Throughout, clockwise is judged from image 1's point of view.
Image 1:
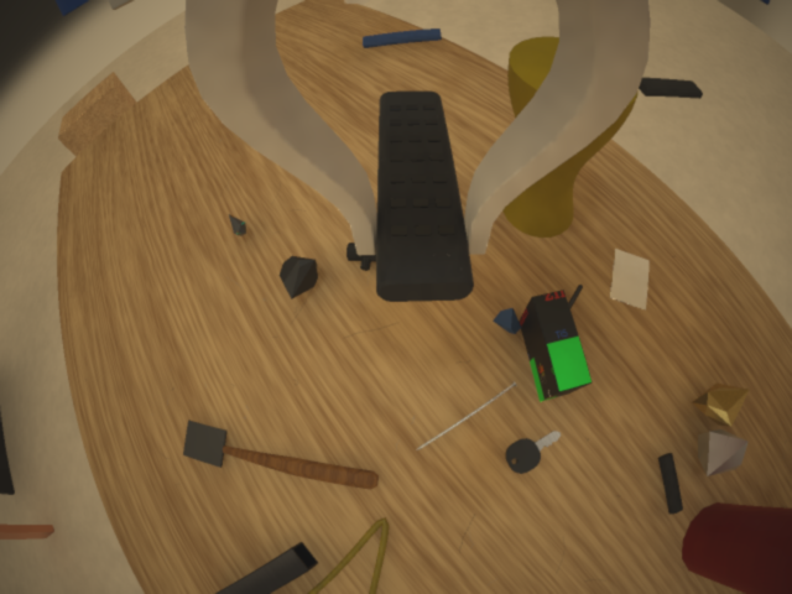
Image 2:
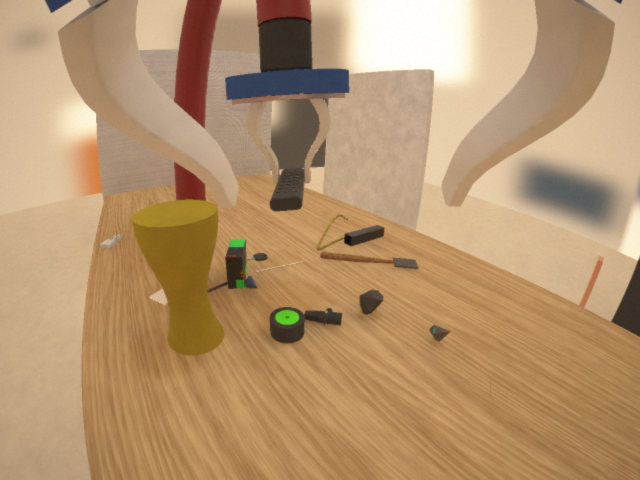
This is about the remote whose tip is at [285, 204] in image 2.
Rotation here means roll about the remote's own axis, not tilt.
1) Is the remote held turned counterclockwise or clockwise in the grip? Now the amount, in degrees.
2° clockwise
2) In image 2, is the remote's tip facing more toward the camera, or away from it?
Toward
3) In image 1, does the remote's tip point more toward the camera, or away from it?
Away
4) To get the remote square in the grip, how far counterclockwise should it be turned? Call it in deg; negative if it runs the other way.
2
